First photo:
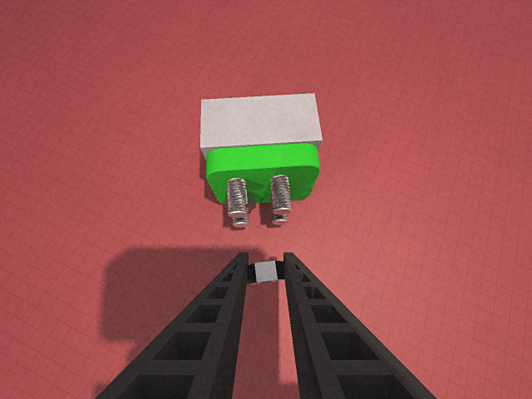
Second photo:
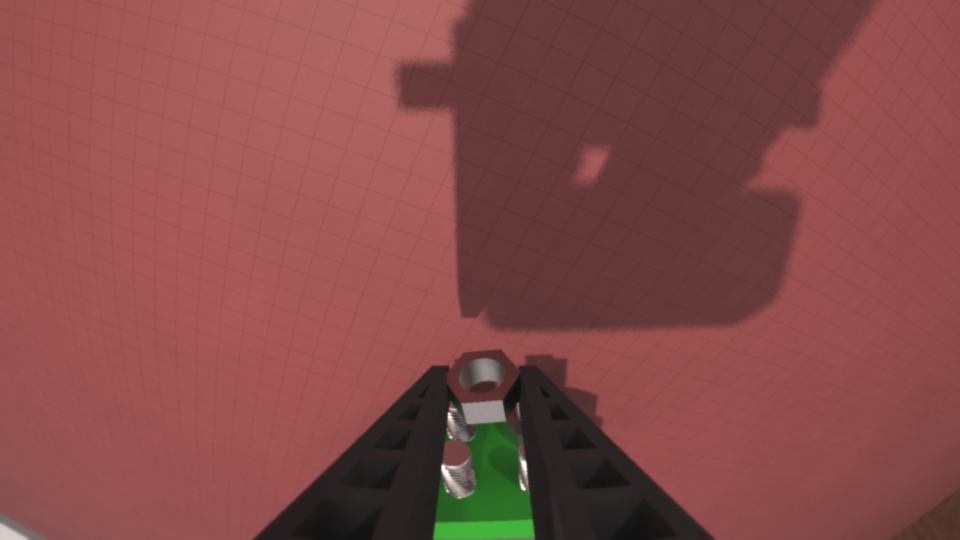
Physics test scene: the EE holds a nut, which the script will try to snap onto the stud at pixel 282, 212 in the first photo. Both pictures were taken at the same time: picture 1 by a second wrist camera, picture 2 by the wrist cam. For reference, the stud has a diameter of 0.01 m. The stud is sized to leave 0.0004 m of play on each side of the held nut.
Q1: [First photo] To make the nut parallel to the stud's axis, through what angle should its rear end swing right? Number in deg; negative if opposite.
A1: -4

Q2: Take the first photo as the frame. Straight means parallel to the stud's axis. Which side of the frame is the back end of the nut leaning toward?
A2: Right

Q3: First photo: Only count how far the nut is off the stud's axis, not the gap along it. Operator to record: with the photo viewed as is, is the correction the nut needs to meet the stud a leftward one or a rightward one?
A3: Rightward

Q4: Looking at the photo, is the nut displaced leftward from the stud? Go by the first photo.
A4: Yes

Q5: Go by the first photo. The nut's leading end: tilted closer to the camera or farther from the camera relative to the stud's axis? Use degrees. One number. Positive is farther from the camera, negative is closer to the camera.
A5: 0

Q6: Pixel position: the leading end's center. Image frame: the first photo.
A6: [264, 263]

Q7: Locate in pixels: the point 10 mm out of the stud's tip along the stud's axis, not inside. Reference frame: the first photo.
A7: [284, 231]

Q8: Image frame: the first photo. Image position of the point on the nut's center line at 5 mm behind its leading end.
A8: [266, 274]

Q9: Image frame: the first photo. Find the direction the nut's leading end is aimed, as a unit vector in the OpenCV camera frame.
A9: [-0.13, -0.93, 0.35]

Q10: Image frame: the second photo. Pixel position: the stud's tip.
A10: [453, 453]

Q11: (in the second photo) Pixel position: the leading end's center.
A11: [486, 397]

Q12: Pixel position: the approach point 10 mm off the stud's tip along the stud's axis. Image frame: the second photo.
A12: [449, 433]

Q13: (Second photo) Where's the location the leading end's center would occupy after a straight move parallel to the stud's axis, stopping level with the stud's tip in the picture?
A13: [492, 451]

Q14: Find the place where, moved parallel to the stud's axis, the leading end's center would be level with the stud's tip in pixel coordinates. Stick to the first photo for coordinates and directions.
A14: [261, 213]
